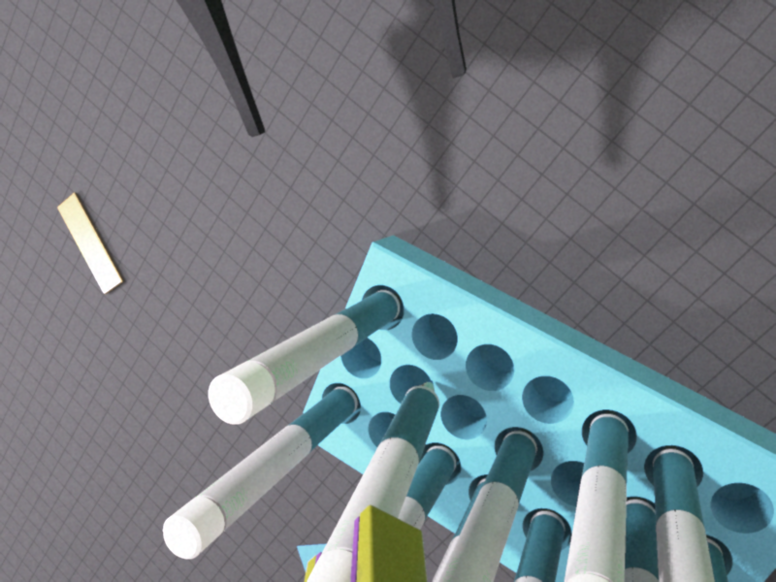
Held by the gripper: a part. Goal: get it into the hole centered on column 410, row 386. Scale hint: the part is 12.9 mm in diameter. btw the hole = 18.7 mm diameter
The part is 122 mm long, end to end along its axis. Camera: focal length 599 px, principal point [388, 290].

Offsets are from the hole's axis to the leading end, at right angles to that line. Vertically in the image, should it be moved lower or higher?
Lower
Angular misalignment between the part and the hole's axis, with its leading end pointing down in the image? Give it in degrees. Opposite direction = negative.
-1.3
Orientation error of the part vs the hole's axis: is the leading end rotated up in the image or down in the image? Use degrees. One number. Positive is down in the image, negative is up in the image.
-1.3
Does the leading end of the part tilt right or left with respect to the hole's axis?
left
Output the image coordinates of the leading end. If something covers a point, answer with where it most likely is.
[431, 381]
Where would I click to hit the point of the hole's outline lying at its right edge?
[433, 389]
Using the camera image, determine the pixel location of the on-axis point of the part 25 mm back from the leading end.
[419, 409]
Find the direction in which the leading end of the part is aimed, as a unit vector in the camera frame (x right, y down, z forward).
[0.24, -0.24, 0.94]
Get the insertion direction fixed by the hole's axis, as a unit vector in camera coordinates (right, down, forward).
[0.37, -0.21, 0.90]
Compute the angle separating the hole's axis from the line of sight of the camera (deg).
29.1
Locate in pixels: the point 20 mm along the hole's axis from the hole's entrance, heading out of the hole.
[392, 405]
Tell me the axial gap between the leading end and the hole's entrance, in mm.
2
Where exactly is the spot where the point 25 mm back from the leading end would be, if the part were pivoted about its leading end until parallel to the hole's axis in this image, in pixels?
[409, 406]
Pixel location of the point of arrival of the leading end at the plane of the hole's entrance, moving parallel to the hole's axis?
[433, 380]
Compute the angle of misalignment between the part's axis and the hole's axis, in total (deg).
8.2
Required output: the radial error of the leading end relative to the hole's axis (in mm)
10
